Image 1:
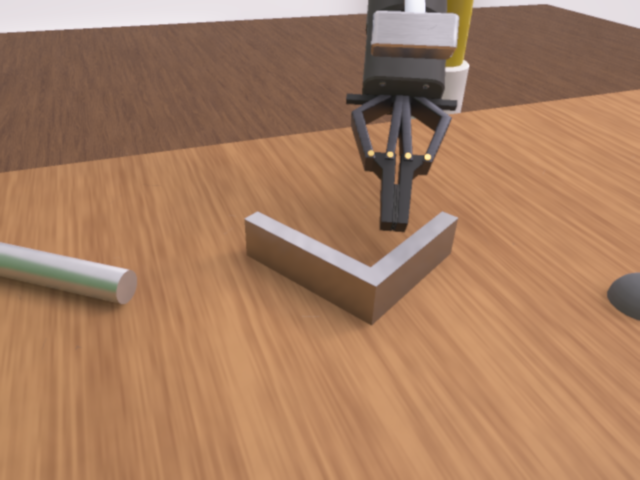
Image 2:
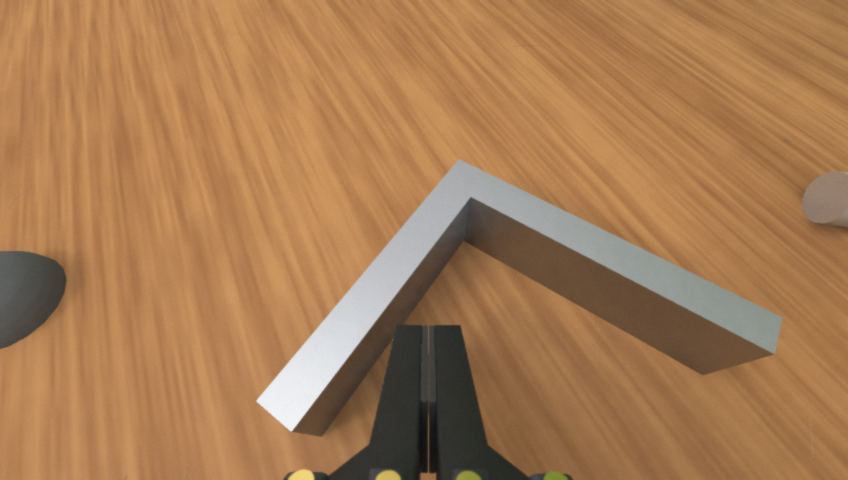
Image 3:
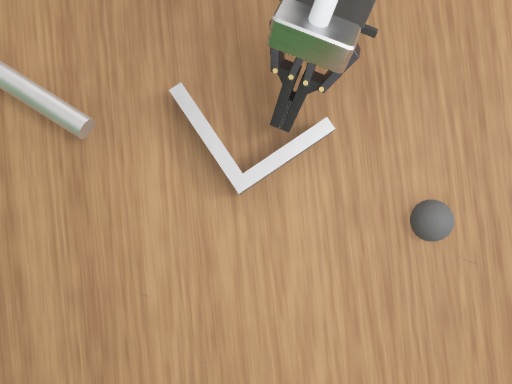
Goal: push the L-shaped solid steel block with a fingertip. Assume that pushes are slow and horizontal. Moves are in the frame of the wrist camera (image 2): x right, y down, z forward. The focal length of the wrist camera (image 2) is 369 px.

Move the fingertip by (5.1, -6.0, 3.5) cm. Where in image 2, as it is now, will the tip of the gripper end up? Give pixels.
(551, 185)

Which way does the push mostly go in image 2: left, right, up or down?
up

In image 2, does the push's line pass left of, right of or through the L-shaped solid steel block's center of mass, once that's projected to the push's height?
Through it

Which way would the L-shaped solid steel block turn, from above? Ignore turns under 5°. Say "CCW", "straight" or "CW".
straight
